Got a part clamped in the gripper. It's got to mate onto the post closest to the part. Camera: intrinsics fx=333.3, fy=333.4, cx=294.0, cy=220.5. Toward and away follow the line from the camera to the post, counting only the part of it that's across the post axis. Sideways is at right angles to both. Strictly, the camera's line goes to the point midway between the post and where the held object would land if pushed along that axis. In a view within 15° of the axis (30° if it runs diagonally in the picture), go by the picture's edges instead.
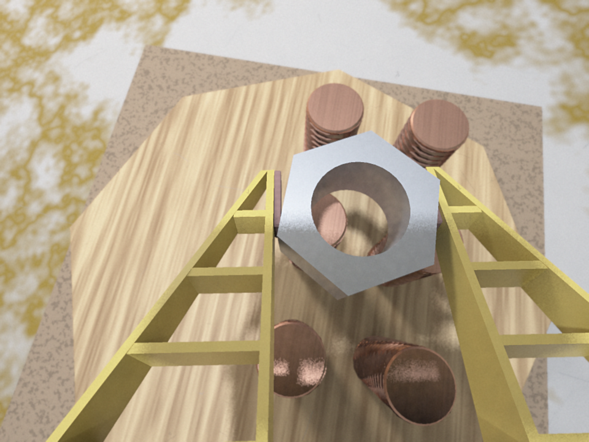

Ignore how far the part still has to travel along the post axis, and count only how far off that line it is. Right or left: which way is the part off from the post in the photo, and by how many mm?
Right, 9 mm
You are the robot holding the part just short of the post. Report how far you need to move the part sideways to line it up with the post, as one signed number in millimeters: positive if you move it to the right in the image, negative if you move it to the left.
-9 mm
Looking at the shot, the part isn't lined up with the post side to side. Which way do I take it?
Left
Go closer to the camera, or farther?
Farther.
